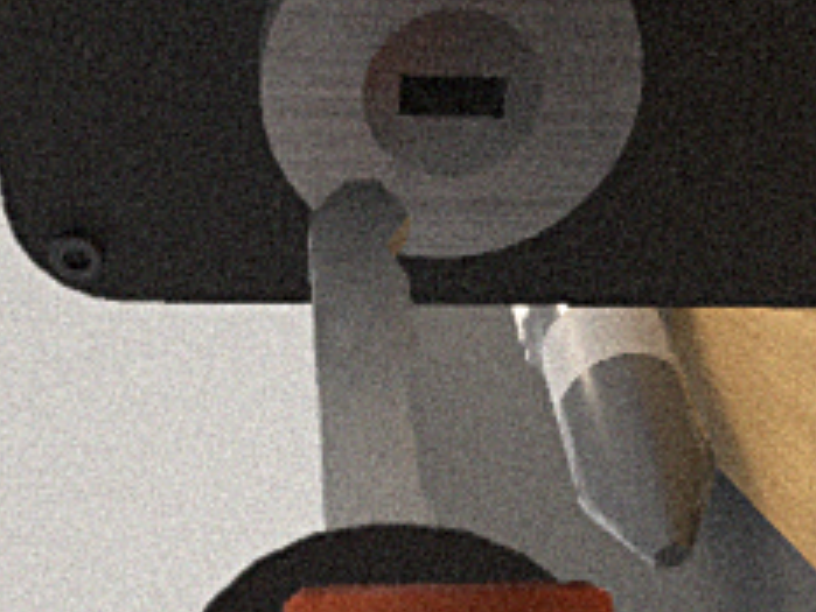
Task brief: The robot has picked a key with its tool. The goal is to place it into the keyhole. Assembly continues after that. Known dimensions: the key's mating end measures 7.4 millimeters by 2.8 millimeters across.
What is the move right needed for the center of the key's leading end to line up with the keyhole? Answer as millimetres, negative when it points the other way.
7.2

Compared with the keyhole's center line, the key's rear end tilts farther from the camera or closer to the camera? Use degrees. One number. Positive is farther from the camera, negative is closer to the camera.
14

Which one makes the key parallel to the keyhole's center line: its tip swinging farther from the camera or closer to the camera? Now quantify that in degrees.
farther, 14°
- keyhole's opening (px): (452, 96)
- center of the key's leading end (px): (361, 194)
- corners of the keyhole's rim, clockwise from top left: (400, 73), (508, 76), (503, 117), (398, 115)
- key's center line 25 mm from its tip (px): (384, 509)
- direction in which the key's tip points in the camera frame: [-0.07, -0.90, 0.43]
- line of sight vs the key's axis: 47°

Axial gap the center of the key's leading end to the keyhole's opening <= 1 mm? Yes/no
no
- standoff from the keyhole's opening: 12.1 mm
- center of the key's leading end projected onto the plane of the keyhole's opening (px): (354, 100)
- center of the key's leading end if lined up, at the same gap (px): (467, 189)
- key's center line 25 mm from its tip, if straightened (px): (381, 445)
